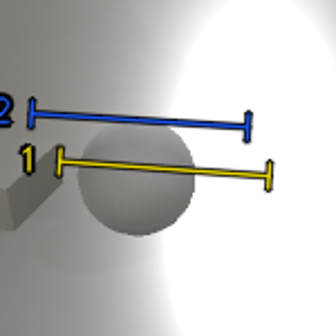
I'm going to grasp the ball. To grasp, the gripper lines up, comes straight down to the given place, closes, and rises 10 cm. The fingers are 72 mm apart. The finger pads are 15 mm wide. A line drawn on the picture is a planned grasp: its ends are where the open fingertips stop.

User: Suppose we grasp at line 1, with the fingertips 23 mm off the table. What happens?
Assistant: It's held firmly, and lifts cleanly.
